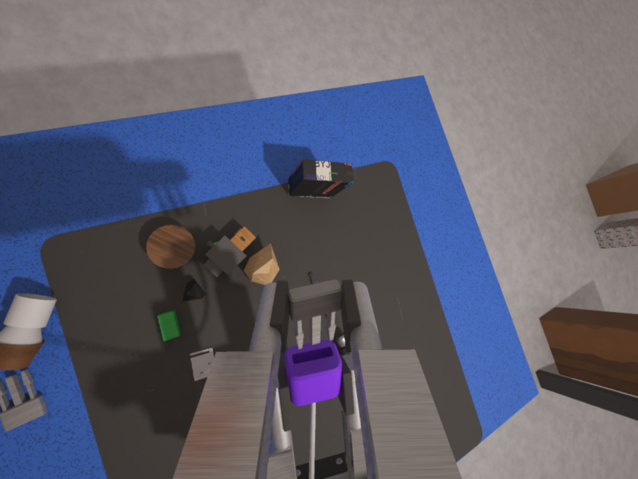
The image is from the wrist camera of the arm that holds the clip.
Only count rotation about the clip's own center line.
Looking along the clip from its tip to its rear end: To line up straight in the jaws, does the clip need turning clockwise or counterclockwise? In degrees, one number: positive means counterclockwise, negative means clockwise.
18
